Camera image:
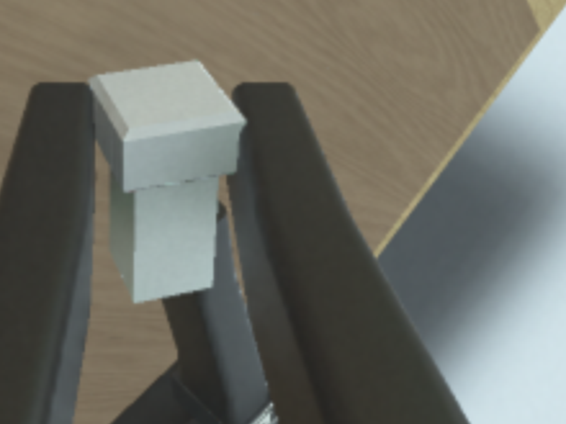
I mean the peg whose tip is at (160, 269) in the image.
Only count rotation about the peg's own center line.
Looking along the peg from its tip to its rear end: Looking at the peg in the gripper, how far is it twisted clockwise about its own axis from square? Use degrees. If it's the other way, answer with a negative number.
17.2
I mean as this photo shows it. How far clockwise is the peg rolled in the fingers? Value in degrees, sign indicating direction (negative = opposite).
-17.2
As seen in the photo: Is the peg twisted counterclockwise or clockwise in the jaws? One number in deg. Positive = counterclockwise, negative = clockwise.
17.2
